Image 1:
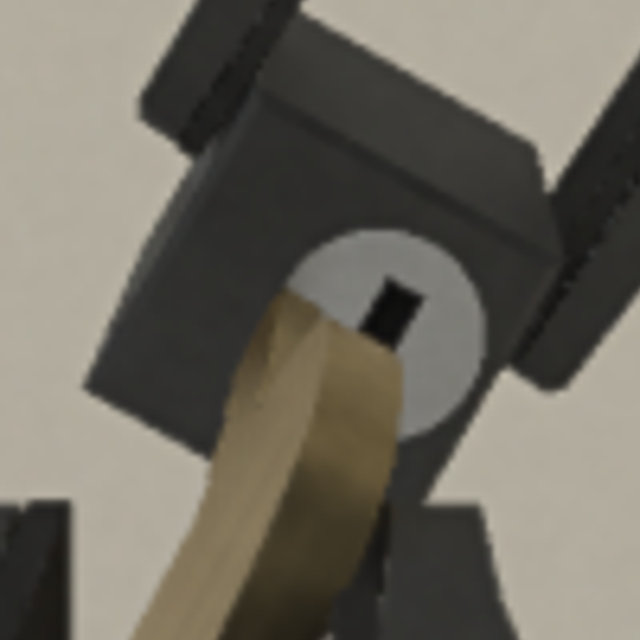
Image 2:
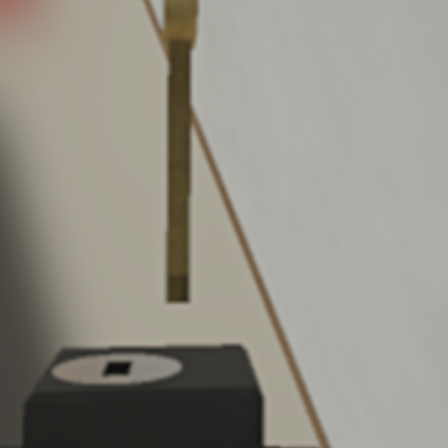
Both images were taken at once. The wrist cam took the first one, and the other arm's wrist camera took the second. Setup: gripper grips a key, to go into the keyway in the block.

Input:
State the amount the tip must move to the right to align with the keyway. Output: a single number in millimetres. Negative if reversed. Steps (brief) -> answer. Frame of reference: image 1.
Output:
Tip at (280, 329), keyway at (378, 335)
Gap along the axis ≈ 6.2 mm
Pushed straight in, it lands at (286, 297)
Its miss has a component of 96.0 px to the left
Scale that way ≈ 17.04 px/mm
Offset = 96.0 / 17.04 = 5.6 mm
=> 5.6
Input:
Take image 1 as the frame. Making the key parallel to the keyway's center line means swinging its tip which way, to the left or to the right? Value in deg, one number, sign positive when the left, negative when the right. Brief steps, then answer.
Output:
Tip at (280, 329)
30 mm back along its center line: (226, 564)
If it were straight, that would be at (240, 549)
The difference has a component of 11.7 px to the left
At about 23.42 px/mm, that's 11.7 / 23.42 = 0.5 mm
Its tail end leans asin(0.5 / 30) = 1° that way, so its tip points to the right
=> 1
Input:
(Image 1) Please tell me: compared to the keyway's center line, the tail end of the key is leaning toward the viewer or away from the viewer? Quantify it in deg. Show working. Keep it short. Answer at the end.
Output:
Tip at (280, 329)
30 mm back along its center line: (226, 564)
If it were straight, that would be at (240, 549)
The difference has a component of 16.2 px away from the viewer
At about 23.37 px/mm, that's 16.2 / 23.37 = 0.7 mm
Its tail end leans asin(0.7 / 30) = 1° that way, so its tip points toward the viewer
=> 1° away
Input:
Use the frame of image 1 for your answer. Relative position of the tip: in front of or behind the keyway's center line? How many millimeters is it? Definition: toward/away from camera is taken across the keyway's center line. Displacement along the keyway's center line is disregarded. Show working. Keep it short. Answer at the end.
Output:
Image 1: tip at (280, 329), keyway at (378, 335)
Image 2: tip at (177, 302), keyway at (117, 368)
Let g be the gap along the axis, d the offset away from image 1's camera, and s the offset to the right in image 1
s ≈ -5.6 mm
In image 1 it looks -0.1 mm out along the axis: 0.3 g + 0.95 d + 0.06 s = -0.1
In image 2 it looks 6.1 mm out along the axis: 0.98 g + 0.2 d - 0.07 s = 6.1
Solving: g = 6.2 mm, d = -1.7 mm
=> 1.7 mm in front
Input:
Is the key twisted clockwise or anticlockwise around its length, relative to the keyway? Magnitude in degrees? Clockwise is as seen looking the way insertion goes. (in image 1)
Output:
1° anticlockwise
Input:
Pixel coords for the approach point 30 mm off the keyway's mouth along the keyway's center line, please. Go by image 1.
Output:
(369, 543)
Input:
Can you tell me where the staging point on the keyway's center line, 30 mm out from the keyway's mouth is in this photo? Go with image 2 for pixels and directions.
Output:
(119, 63)
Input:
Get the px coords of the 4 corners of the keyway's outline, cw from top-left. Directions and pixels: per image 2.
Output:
(106, 361), (133, 360), (129, 376), (100, 377)
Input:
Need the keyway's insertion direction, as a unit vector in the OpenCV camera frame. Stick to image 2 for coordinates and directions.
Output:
[0.01, 1.00, -0.10]
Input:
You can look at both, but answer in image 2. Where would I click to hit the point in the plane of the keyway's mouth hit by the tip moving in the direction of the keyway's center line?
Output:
(177, 365)
